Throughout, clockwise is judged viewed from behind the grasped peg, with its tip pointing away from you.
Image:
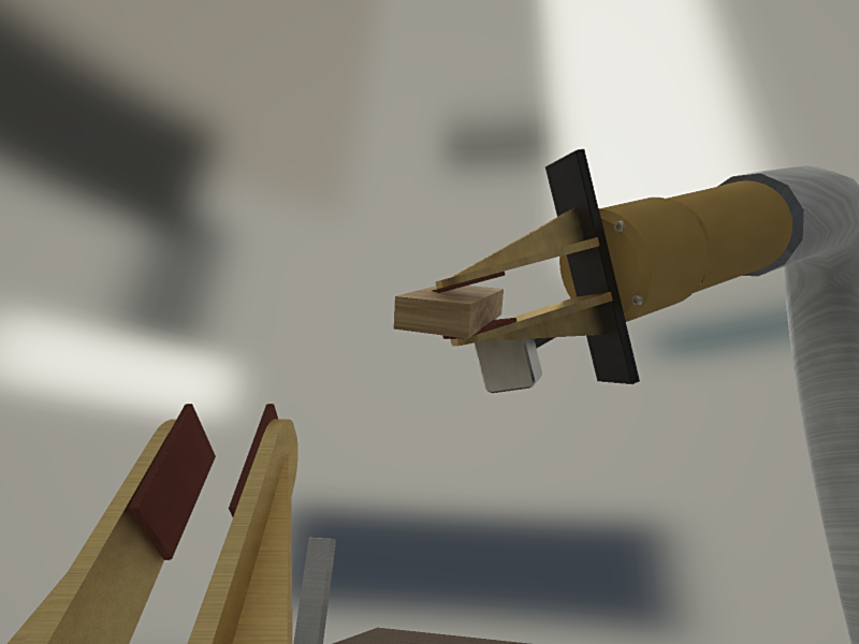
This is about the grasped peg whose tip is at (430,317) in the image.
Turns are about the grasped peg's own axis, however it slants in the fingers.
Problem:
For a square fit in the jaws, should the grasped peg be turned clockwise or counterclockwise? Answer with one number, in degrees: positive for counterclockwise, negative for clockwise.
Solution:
-19.3
